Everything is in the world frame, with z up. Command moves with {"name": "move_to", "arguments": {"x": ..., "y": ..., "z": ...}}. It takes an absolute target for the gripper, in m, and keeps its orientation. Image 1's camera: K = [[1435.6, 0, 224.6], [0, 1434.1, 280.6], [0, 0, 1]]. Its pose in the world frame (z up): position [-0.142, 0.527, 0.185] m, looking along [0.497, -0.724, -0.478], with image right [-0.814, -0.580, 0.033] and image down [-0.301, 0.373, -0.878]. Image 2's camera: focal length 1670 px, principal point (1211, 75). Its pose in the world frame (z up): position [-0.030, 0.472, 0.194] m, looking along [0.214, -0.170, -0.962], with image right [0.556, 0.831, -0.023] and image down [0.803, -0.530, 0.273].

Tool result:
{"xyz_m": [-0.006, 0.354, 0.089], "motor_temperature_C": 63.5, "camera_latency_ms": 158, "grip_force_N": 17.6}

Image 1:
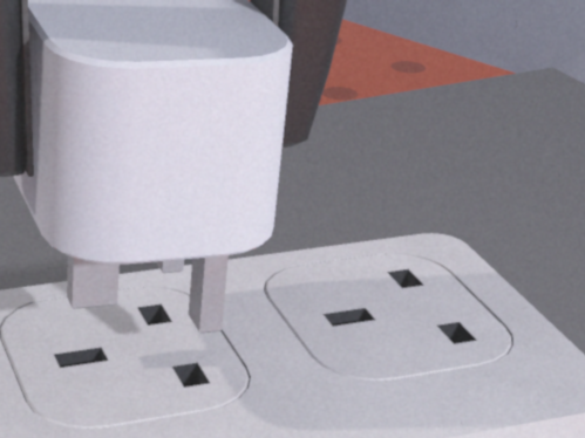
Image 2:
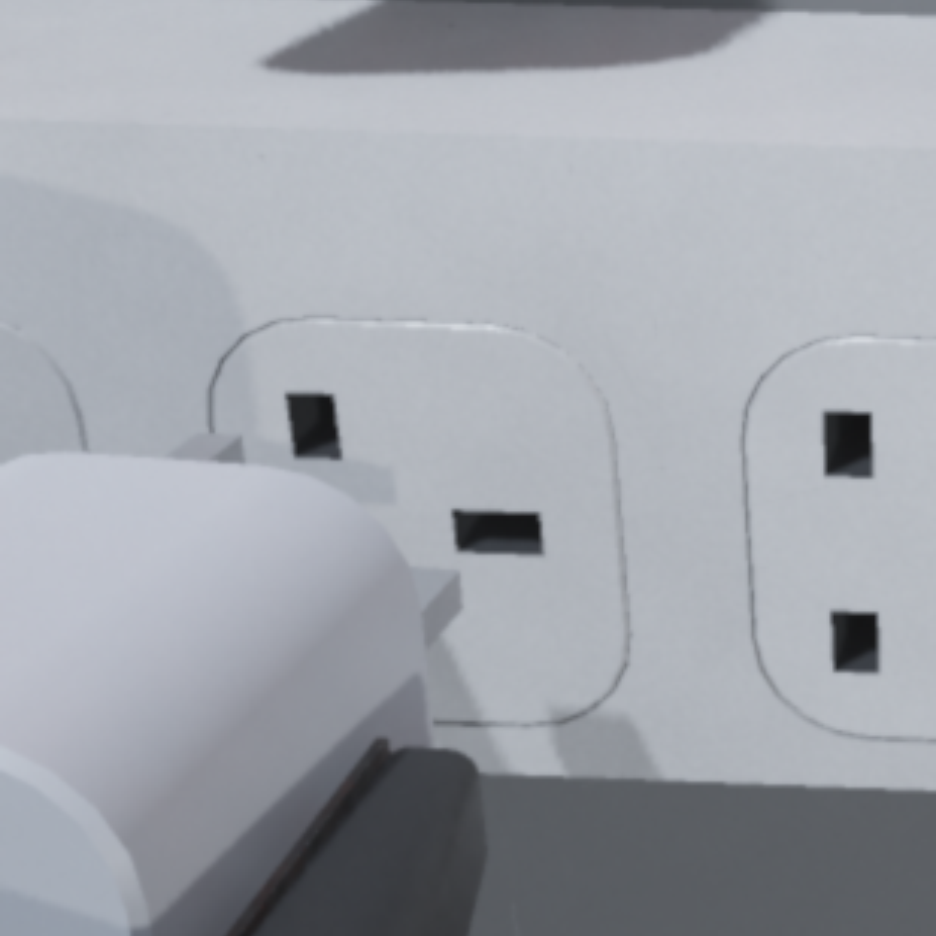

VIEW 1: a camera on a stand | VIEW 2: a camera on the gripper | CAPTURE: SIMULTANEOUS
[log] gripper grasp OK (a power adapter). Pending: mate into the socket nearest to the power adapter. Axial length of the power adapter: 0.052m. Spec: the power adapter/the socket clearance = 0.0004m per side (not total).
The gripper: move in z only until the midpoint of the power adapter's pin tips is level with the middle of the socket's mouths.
{"name": "move_to", "arguments": {"x": -0.006, "y": 0.354, "z": 0.077}}
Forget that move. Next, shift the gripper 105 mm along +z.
{"name": "move_to", "arguments": {"x": -0.006, "y": 0.354, "z": 0.194}}
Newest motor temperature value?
63.5 C
